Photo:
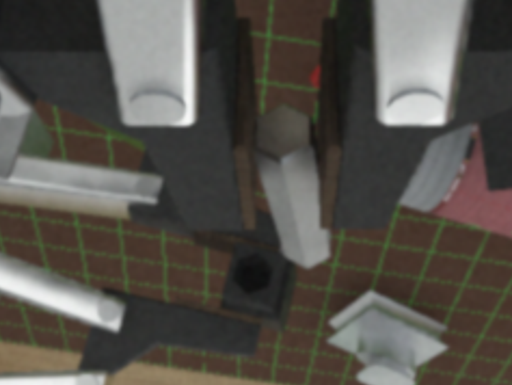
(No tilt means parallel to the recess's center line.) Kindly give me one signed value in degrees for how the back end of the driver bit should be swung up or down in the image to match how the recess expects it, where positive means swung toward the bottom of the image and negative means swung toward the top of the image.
+9°

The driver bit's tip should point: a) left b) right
a

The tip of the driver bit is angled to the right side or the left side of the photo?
It is angled to the right side.

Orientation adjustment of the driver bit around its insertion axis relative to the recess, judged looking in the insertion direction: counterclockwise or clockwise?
clockwise

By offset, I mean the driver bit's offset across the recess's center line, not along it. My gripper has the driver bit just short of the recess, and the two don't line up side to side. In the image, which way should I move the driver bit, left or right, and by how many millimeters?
Left, 12 mm
